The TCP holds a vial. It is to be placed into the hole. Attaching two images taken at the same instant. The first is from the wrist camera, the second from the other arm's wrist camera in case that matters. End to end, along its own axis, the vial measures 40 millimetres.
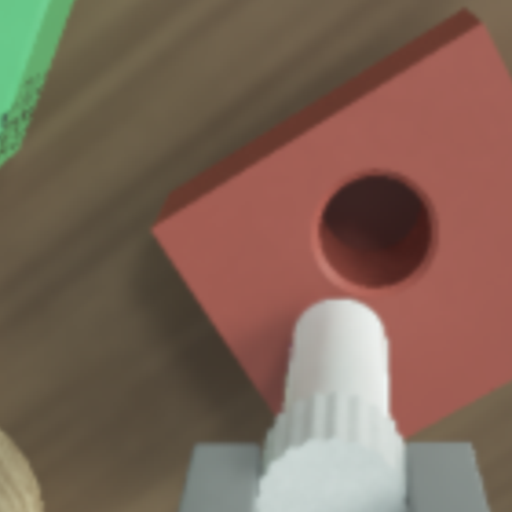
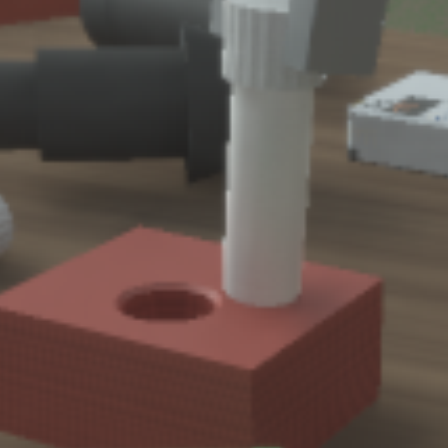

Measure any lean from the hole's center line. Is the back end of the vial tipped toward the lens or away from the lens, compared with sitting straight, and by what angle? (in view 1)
Away from the lens, 2.5°
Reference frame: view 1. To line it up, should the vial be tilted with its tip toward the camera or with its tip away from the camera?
Tilt it 2.5° with its tip away from the camera.
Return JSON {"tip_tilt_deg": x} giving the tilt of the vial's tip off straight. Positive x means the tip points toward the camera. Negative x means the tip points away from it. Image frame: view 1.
{"tip_tilt_deg": 2.5}
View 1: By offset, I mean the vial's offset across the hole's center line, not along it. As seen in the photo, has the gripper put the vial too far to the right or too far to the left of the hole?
It has put it too far to the left.
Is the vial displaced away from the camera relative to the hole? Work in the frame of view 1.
Yes
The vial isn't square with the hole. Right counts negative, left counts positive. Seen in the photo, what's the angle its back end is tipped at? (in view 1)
1.5°
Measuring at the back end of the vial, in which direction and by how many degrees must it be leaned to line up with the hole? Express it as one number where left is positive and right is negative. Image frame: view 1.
-1.5°
